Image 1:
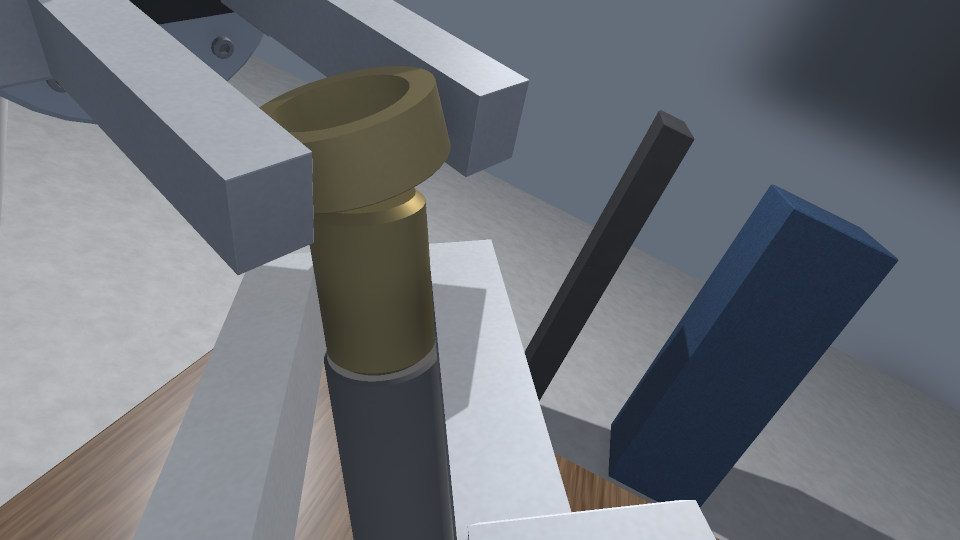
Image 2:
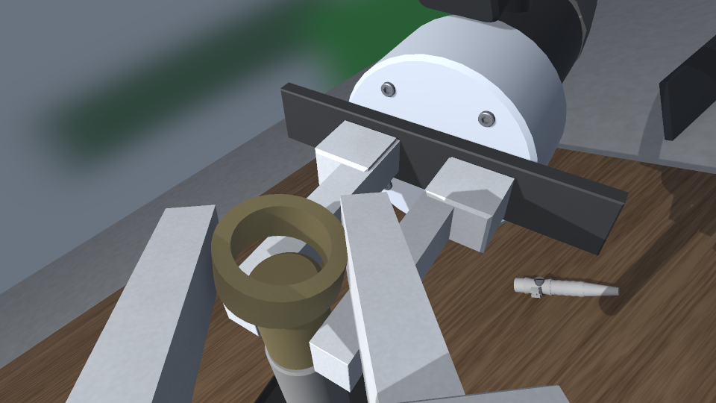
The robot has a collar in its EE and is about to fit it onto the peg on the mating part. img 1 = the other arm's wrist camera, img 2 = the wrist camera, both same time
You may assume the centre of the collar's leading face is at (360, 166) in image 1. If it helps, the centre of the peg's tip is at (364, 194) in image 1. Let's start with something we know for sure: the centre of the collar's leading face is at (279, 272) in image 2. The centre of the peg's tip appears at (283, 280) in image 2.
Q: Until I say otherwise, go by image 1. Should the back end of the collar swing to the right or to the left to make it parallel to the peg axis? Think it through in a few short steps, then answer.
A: Leading end at (360, 166)
10 mm back along its center line: (339, 102)
If it were straight, that would be at (352, 97)
The difference has a component of 13.5 px to the left
At about 7.29 px/mm, that's 13.5 / 7.29 = 1.9 mm
Its back end leans asin(1.9 / 10) = 11° that way, so its leading end points to the right
=> right
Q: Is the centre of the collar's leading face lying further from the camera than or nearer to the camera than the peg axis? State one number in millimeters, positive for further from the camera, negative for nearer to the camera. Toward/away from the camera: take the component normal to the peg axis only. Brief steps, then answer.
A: Image 1: leading end at (360, 166), peg at (364, 194)
Image 2: leading end at (279, 272), peg at (283, 280)
Let g be the gap along the axis, d the offset away from image 1's camera, and s the offset to the right in image 1
s ≈ -0.1 mm
In image 1 it looks 4.1 mm out along the axis: 0.94 g + 0.33 d = 4.1
In image 2 it looks 2.1 mm out along the axis: 0.58 g - 0.56 d + 0.59 s = 2.1
Solving: g = 4.2 mm, d = 0.5 mm
=> +0.5
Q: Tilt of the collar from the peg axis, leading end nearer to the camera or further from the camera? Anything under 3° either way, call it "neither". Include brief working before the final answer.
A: If it were straight, the collar would be seen about 73° from end-on
It's seen about 68° from end-on
Its back end leans 73 - 68 = 5° nearer to the camera, so its leading end points further from the camera
=> further
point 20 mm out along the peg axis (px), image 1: (348, 54)
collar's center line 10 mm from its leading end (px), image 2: (281, 243)
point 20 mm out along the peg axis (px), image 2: (266, 222)
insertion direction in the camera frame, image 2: [0.05, 0.68, 0.73]
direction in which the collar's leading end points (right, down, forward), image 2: [-0.16, 0.68, 0.71]
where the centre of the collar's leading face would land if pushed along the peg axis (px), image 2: (283, 282)
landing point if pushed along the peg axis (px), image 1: (363, 193)
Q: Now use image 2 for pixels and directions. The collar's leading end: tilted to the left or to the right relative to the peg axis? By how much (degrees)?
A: left, 12°
